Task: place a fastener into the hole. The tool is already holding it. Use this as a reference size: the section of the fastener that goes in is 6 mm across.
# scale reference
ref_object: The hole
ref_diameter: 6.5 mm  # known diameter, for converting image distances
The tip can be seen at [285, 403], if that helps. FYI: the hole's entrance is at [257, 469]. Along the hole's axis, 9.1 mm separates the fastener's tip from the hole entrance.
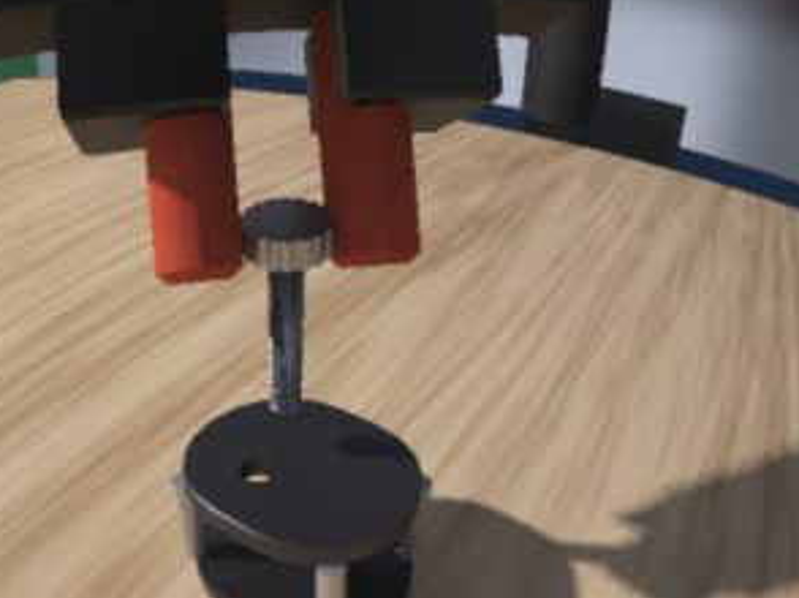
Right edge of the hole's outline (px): [275, 468]
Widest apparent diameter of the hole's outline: 36 px
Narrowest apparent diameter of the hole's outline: 23 px
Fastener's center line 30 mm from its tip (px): [286, 259]
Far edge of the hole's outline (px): [257, 458]
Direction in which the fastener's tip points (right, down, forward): [-0.08, 0.67, 0.74]
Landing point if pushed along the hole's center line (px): [286, 443]
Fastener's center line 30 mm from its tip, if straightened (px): [282, 247]

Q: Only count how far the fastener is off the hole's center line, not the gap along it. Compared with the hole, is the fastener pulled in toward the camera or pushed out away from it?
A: Pushed out

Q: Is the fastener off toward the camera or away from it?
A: away

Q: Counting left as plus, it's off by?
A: -5 mm

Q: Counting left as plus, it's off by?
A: -5 mm

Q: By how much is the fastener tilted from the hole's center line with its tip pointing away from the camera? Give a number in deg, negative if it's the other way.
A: +8
